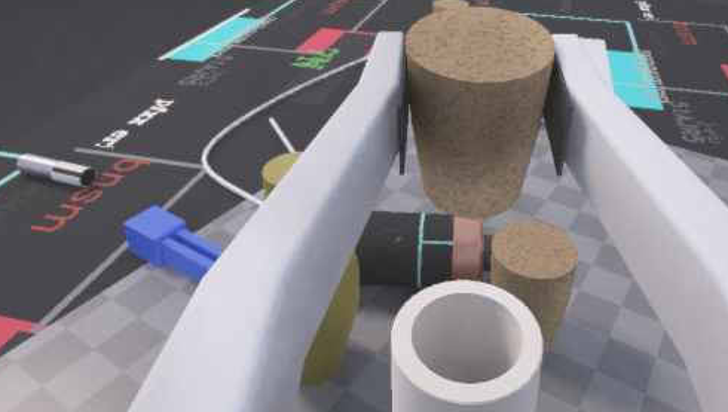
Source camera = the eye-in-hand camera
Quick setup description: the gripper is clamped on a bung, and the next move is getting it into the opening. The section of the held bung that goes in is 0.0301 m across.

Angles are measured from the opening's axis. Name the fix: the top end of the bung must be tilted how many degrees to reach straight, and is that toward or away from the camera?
10 degrees away from the camera

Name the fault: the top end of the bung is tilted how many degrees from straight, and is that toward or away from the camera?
10 degrees toward the camera

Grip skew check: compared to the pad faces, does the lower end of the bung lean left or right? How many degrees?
0 degrees

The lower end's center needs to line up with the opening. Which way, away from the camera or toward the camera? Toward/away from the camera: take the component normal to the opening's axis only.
Toward
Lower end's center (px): (471, 181)
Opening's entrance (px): (467, 334)
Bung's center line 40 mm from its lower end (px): (479, 45)
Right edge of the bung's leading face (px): (521, 185)
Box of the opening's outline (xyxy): [411, 293, 523, 383]
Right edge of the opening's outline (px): (523, 338)
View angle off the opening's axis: 42 degrees
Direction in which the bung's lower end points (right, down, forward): [-0.01, 0.83, 0.56]
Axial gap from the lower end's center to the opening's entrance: 46 mm
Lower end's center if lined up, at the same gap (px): (474, 196)
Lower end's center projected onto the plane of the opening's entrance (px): (464, 316)
